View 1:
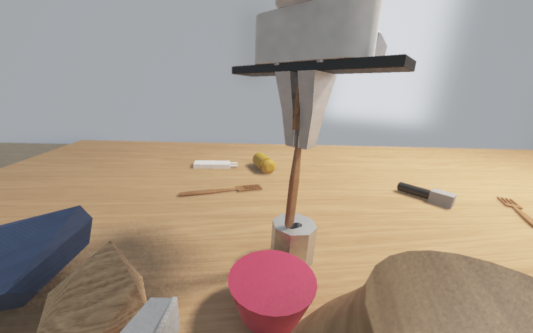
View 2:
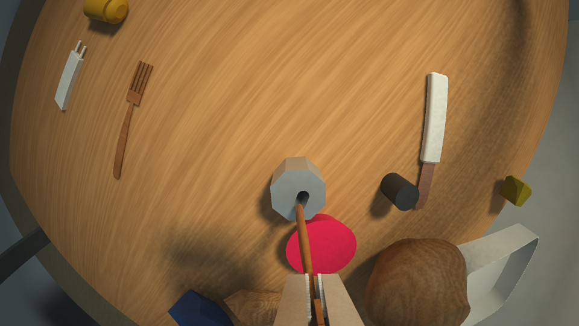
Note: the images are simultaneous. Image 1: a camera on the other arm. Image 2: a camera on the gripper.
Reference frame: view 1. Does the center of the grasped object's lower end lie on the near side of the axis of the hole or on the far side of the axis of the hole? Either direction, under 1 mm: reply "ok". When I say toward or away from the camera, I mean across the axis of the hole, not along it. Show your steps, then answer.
View 1: leading end at (288, 226), hole at (294, 225)
View 2: leading end at (298, 208), hole at (301, 200)
Let g be the gap along the axis, d the offset away from view 1's camera, and s the offset to the right in view 1
s ≈ -4.6 mm
In view 1 it looks -1.4 mm out along the axis: 0.86 g + 0.5 d + 0.01 s = -1.4
In view 2 it looks 4.9 mm out along the axis: 0.42 g - 0.82 d - 0.38 s = 4.9
Solving: g = 0.5 mm, d = -3.6 mm
Answer: near side
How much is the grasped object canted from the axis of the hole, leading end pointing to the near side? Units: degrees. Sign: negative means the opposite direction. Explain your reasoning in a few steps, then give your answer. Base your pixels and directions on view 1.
If it were straight, the grasped object would be seen about 59° from end-on
It's seen about 58° from end-on
Its back end leans 59 - 58 = 1° to the near side, so its leading end points to the far side
Answer: -1
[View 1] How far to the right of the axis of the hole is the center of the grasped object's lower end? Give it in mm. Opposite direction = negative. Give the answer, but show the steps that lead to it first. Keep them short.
Leading end at (288, 226), hole at (294, 225)
Gap along the axis ≈ 0.5 mm
Pushed straight in, it lands at (288, 227)
Its miss has a component of 5.5 px left
Scale that way ≈ 1.19 px/mm
Offset = 5.5 / 1.19 = 4.6 mm
Answer: -4.6
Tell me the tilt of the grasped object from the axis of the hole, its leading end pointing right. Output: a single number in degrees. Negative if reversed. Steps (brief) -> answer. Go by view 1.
Leading end at (288, 226)
50 mm back along its center line: (295, 171)
If it were straight, that would be at (294, 170)
The difference has a component of 1.4 px right
At about 1.29 px/mm, that's 1.4 / 1.29 = 1.1 mm
Its back end leans asin(1.1 / 50) = 1° that way, so its leading end points left
Answer: -1
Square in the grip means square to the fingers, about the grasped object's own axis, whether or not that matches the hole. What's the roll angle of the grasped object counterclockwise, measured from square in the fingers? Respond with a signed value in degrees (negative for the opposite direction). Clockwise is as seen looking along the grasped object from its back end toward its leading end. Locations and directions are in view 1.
0
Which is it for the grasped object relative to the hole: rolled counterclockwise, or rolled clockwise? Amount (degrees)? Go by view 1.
counterclockwise, 18 deg
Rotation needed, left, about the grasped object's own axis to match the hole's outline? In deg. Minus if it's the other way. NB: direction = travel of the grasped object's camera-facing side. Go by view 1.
18
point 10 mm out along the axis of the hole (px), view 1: (295, 215)
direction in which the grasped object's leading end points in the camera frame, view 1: [-0.07, 0.94, 0.32]
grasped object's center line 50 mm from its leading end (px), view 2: (305, 256)
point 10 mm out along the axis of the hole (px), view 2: (302, 207)
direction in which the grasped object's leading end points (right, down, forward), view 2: [-0.04, -0.28, 0.96]
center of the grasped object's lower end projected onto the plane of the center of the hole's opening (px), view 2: (298, 207)
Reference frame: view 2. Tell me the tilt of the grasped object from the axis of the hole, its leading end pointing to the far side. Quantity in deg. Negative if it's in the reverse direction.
-1
